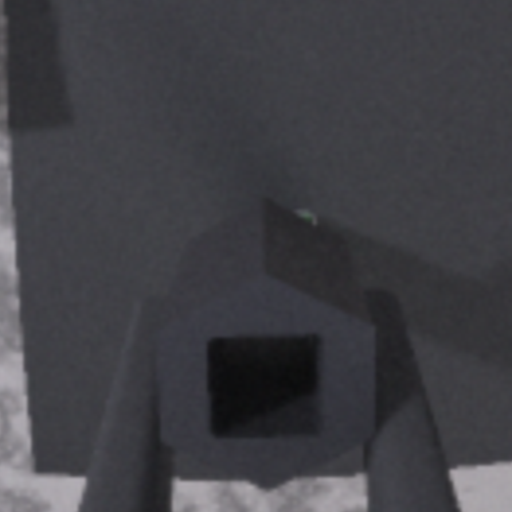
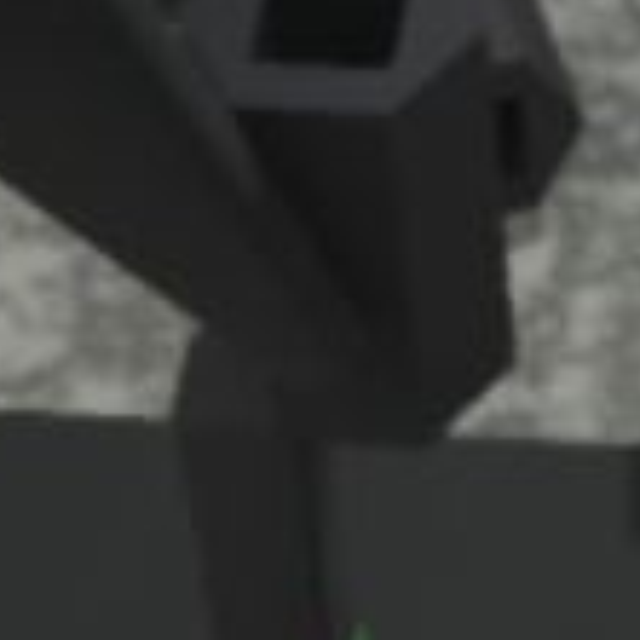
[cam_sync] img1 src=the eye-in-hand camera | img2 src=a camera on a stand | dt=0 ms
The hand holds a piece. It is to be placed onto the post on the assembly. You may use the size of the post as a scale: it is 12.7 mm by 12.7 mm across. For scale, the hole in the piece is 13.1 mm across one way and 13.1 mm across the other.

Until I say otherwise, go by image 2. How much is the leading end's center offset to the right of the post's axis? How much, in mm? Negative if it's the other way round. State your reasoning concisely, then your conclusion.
Leading end at x=373, y=357, post at x=244, y=378
Gap along the axis ≈ 0.2 mm
Pushed straight on, it lands at x=373, y=358
Its miss has a component of 130.1 px to the right
Scale that way ≈ 10.42 px/mm
Offset = 130.1 / 10.42 = 12.5 mm
=> 12.5
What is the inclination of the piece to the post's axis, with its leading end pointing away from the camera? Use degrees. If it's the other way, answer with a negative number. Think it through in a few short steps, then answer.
If it were straight, the piece would be seen about 46° from end-on
It's seen about 46° from end-on
Its tail end leans 46 - 46 = 0°
=> 0
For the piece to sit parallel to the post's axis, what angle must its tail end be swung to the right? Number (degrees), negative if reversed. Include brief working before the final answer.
Leading end at x=373, y=357
30 mm back along its center line: x=343, y=123
If it were straight, that would be at x=343, y=123
The difference has a component of 0.0 px to the right
At about 10.96 px/mm, that's 0.0 / 10.96 = 0.0 mm
Its tail end leans asin(0.0 / 30) = 0° that way
=> 0
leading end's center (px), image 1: x=267, y=282
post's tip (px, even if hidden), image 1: x=292, y=350
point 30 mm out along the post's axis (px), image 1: x=297, y=430
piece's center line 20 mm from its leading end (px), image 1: x=266, y=324
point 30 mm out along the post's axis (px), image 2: x=208, y=145
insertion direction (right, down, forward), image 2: [-0.02, 0.63, 0.77]
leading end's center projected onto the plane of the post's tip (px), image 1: x=267, y=282
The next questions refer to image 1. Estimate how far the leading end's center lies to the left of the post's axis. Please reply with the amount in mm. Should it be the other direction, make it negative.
3.6
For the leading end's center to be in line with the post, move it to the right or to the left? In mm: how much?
3.6 mm right
